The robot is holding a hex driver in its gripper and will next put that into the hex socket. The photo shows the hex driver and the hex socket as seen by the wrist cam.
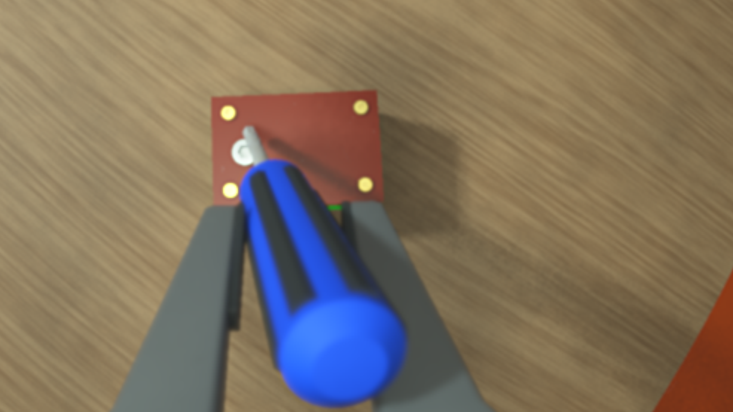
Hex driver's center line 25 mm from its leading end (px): [256, 150]
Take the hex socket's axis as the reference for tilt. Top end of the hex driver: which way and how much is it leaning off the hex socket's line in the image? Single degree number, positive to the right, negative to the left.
8°
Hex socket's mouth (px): [244, 151]
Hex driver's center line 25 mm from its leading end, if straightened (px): [243, 120]
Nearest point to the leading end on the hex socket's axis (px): [243, 150]
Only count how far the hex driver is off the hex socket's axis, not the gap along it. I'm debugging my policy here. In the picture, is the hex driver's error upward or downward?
Upward
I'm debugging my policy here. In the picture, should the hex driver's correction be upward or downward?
Downward
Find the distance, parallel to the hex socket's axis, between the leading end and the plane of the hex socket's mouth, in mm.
Can't tell exactly from nearly end-on: probably 0 to 11 mm. A look from the side would help.
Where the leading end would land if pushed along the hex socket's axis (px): [250, 134]
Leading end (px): [249, 132]
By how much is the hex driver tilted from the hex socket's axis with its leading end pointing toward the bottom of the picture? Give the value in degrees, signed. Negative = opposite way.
-18
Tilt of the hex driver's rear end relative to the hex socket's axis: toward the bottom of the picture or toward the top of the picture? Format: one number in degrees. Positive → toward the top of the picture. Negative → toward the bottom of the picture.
-18
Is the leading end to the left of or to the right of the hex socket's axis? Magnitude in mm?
1.6 mm right
